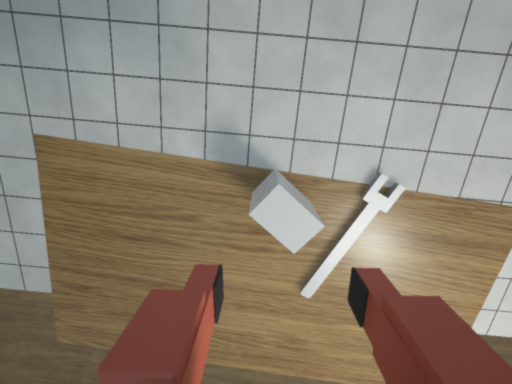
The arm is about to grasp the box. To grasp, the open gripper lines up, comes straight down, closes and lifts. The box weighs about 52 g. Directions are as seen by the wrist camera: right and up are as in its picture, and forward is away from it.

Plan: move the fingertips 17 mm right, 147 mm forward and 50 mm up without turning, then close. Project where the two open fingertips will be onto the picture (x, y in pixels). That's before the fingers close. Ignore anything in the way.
(254, 192) and (313, 192)

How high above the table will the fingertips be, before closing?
25 mm

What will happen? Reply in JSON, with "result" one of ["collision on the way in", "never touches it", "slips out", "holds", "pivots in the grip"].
{"result": "collision on the way in"}

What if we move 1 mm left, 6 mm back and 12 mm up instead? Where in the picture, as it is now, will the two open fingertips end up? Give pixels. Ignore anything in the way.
(220, 261) and (351, 264)

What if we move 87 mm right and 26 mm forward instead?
(357, 266) and (464, 268)

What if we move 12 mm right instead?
(243, 280) and (369, 283)

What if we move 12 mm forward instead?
(226, 273) and (341, 276)

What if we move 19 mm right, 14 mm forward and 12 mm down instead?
(257, 291) and (371, 294)

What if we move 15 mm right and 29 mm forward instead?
(250, 264) and (353, 267)

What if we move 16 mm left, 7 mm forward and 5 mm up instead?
(197, 268) and (316, 270)
